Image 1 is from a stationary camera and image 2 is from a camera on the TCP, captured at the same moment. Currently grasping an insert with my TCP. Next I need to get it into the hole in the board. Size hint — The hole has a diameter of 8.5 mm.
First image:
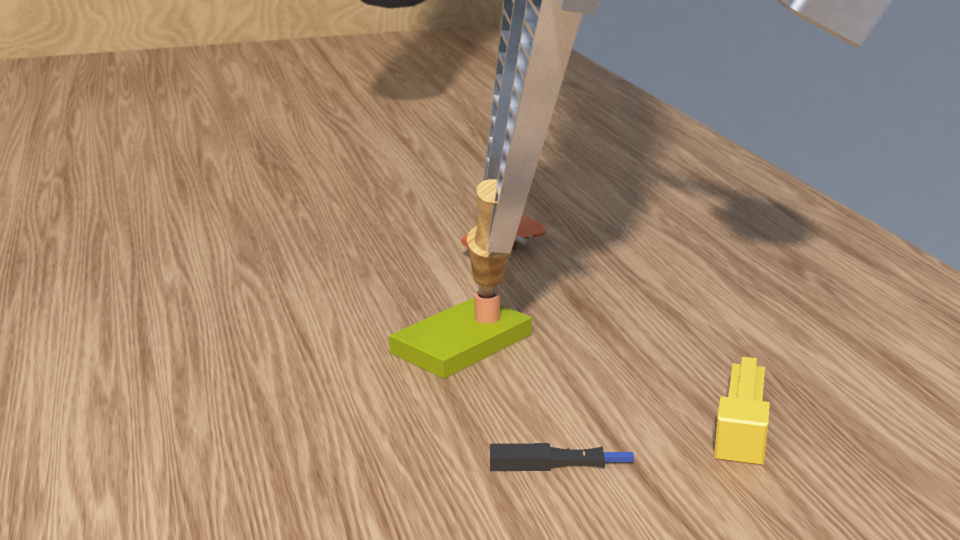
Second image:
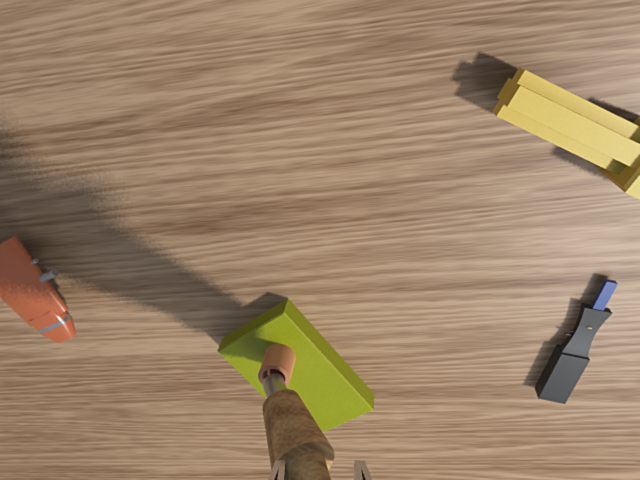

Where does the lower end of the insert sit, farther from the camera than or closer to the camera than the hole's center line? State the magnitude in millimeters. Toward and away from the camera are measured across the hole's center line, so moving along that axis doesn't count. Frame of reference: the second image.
0 mm
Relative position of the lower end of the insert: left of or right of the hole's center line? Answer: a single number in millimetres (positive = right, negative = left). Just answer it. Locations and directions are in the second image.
0
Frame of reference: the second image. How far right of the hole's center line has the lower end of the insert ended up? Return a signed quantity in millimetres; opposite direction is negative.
0
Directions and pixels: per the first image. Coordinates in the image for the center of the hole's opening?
[486, 294]
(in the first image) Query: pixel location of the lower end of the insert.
[486, 290]
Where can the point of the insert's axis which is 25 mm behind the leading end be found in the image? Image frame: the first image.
[488, 257]
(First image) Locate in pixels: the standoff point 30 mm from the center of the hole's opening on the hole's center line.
[486, 237]
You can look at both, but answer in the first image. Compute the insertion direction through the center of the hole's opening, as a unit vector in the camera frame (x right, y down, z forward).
[0.01, 0.92, 0.40]
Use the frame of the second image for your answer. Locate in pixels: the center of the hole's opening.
[273, 377]
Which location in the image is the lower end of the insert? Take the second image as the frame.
[272, 381]
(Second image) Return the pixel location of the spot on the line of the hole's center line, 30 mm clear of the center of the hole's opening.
[255, 442]
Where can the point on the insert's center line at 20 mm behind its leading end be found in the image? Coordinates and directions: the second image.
[287, 421]
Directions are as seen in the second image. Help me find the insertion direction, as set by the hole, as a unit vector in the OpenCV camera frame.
[0.12, -0.46, 0.88]
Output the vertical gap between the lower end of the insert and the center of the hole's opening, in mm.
2
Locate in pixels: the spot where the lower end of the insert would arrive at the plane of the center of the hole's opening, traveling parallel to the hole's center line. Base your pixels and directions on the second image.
[273, 377]
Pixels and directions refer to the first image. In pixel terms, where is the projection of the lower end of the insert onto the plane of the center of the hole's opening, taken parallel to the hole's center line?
[486, 294]
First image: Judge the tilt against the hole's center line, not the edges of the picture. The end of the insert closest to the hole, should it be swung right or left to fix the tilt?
It should be swung right.
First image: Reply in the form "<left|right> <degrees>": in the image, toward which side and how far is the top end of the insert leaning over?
right 2
